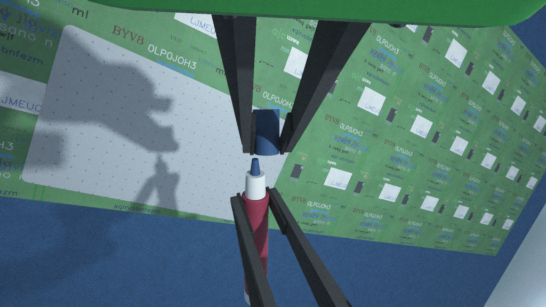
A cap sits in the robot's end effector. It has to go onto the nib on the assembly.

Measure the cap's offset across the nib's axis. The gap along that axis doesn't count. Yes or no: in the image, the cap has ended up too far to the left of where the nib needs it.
No

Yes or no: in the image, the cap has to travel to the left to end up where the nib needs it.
Yes

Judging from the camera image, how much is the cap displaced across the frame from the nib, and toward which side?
7.5 mm toward the right

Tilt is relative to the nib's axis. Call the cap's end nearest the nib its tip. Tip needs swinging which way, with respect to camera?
Away from the camera.

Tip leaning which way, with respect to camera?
Toward the camera.

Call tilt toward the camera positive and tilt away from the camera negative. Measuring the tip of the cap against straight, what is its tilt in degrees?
+11°

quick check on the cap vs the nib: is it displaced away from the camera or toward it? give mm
away from the camera, 3.4 mm
